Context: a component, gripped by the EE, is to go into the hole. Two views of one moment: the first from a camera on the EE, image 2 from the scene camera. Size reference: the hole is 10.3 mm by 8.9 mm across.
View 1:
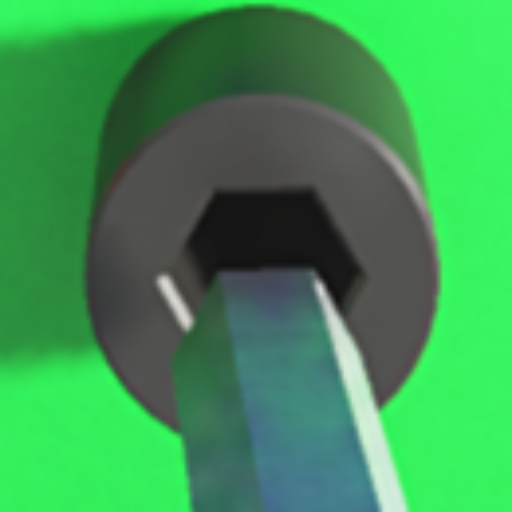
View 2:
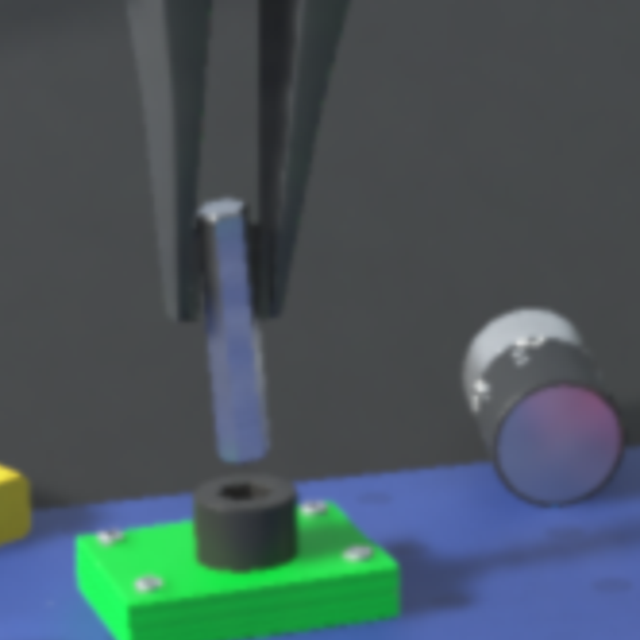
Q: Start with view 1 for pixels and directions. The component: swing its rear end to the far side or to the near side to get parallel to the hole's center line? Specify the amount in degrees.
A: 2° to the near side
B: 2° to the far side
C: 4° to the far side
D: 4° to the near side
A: C

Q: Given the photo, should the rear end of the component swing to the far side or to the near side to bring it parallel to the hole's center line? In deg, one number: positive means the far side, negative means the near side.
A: 4

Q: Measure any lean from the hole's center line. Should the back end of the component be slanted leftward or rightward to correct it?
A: It should be slanted leftward.

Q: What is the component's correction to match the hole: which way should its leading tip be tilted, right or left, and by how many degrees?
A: Right, 5 degrees

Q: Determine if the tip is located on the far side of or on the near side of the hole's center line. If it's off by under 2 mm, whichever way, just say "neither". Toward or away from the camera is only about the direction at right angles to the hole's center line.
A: neither
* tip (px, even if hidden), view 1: x=263, y=351
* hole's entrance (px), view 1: x=262, y=279
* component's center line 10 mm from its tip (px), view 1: x=287, y=459
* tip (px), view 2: x=244, y=454
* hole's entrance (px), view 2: x=244, y=491
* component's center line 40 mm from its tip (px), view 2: x=225, y=243
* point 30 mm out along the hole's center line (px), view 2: x=241, y=329
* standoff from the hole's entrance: 6.9 mm
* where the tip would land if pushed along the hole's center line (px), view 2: x=245, y=491
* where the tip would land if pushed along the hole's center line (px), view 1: x=261, y=277

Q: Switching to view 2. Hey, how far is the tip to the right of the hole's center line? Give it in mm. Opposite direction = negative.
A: 0.1

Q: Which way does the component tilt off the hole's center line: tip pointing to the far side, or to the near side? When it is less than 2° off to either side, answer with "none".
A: far side
